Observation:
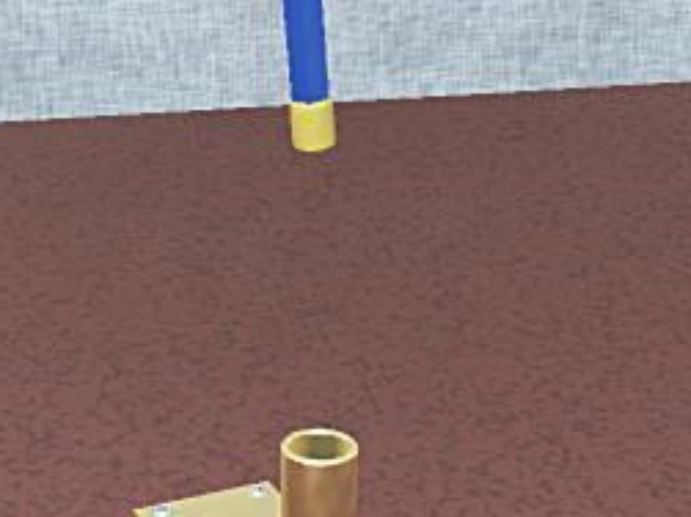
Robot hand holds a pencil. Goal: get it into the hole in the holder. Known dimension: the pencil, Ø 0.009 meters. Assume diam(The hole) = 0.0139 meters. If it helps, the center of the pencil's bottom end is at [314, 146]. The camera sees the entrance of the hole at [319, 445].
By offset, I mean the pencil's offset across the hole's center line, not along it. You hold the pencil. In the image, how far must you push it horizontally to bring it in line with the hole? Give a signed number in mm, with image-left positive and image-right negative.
-2.5 mm
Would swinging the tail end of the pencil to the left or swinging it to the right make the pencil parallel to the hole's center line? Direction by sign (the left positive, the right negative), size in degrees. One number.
-5
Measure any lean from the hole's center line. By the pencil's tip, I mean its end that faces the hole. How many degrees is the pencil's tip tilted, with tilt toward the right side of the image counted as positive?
5°
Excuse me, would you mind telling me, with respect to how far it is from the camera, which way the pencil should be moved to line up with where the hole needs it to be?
Farther from the camera
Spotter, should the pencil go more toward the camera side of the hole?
No
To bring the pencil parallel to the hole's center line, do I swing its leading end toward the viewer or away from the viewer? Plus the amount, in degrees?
5 deg toward
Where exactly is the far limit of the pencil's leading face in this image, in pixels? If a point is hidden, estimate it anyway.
[314, 139]
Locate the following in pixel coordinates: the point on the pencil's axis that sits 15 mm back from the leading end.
[309, 80]
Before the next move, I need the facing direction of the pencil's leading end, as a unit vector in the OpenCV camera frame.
[0.10, 0.91, 0.40]
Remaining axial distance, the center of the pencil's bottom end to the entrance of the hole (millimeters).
72.1 mm
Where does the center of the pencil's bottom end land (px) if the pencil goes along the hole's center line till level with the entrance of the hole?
[308, 456]
